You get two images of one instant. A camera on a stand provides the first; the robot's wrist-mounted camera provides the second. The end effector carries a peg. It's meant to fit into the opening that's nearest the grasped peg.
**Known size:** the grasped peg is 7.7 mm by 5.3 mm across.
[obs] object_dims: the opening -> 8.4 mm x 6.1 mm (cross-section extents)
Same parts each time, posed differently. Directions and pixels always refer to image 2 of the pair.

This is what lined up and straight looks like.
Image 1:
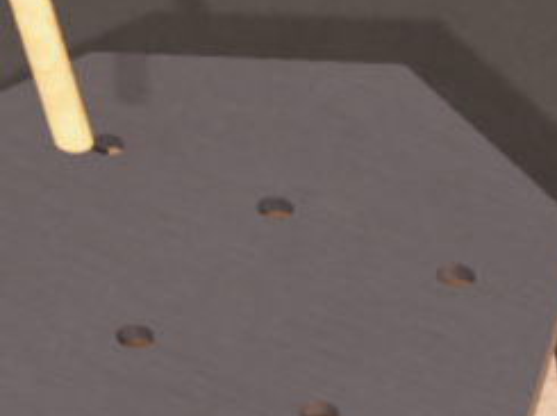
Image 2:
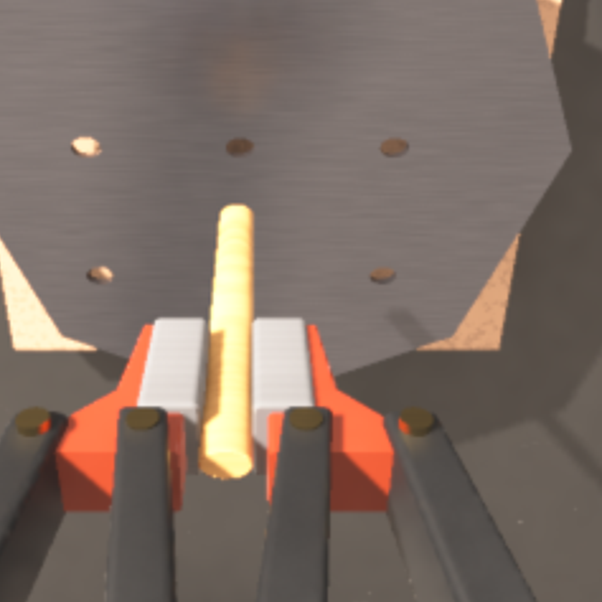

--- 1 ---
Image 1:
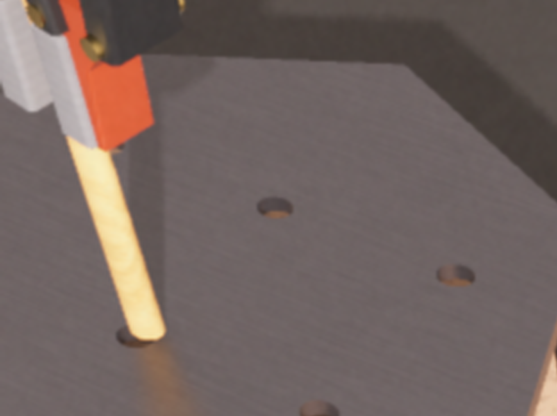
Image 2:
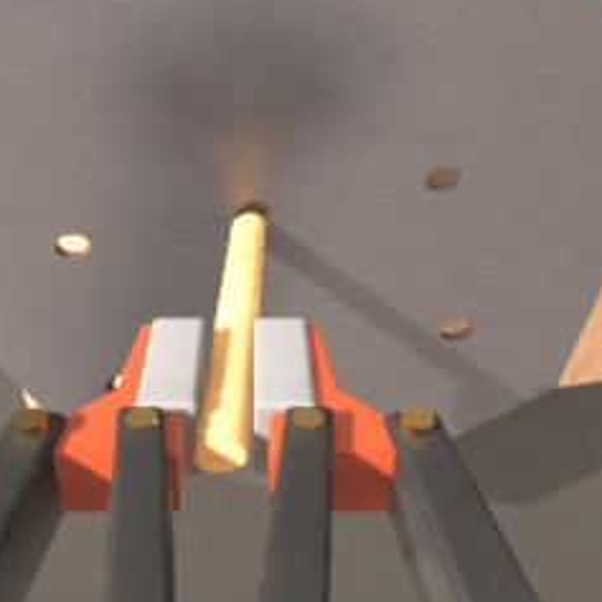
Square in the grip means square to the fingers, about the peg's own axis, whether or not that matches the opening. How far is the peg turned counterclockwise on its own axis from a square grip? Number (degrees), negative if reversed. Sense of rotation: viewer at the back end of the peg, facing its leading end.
9
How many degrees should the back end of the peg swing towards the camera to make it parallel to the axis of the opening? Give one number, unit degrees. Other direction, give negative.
-2
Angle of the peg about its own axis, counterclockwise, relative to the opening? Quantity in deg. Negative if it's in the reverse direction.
-2
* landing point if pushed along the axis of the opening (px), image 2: x=249, y=223

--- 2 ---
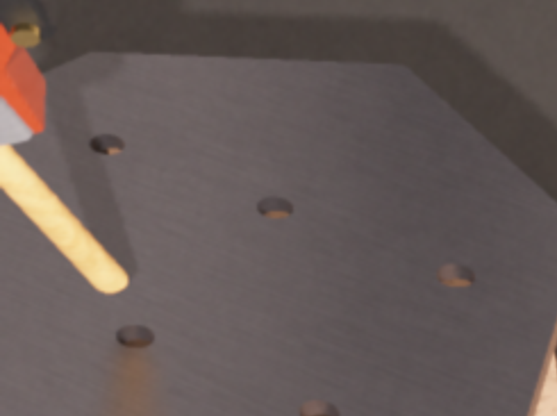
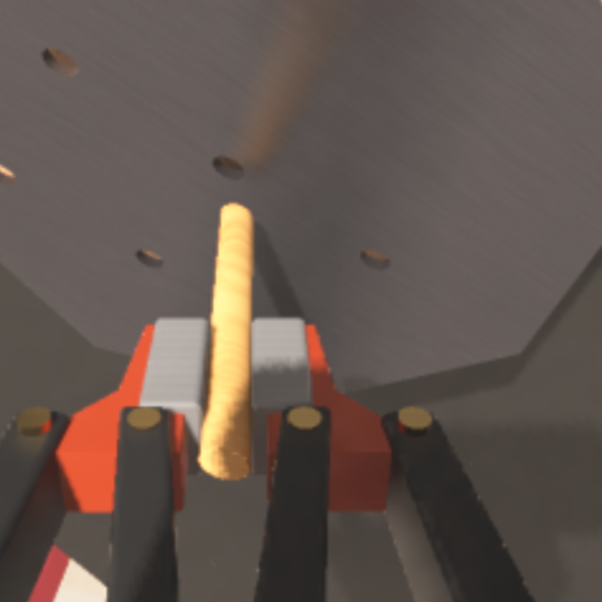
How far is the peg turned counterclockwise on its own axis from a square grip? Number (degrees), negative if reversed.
-26
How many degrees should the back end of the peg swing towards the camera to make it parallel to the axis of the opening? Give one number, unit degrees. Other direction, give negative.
-20
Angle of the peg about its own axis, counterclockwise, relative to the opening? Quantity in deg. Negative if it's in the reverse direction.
8
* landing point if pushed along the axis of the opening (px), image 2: x=244, y=191

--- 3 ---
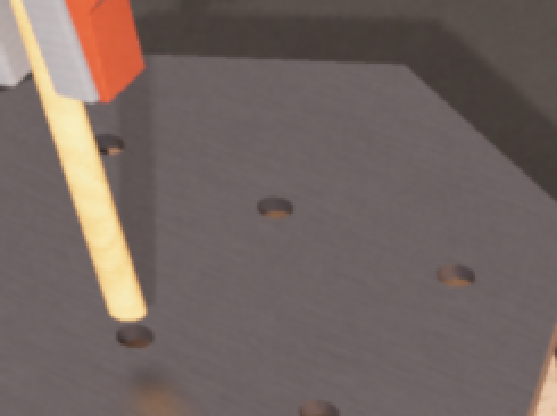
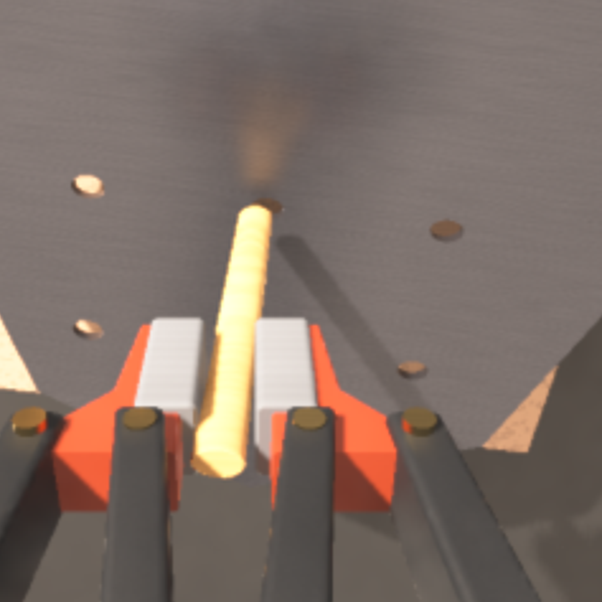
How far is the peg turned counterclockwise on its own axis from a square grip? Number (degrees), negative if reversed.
0
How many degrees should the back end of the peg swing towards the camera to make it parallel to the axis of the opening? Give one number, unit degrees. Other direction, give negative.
0
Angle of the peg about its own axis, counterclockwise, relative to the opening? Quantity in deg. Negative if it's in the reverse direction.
6
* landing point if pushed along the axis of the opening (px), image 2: x=258, y=201

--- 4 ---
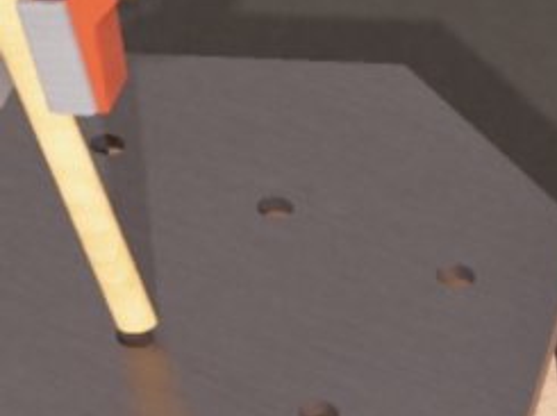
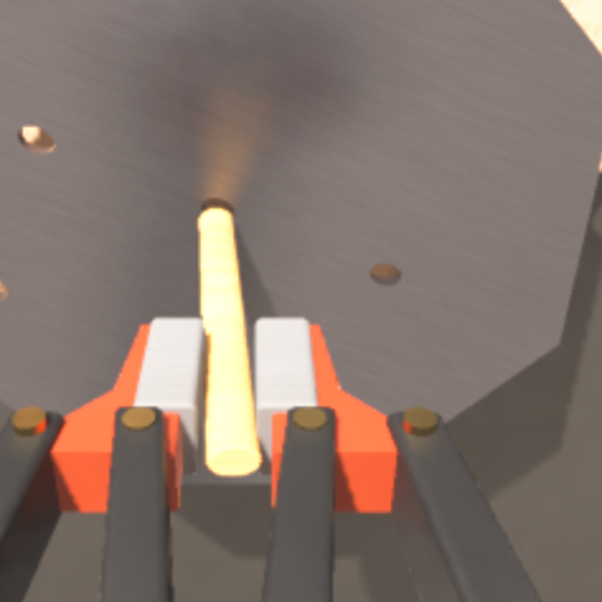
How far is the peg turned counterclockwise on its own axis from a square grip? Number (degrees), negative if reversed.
0
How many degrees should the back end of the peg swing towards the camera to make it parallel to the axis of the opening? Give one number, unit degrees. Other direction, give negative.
-1
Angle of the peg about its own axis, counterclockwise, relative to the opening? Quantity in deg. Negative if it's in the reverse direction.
23
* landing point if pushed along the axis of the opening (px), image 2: x=216, y=215
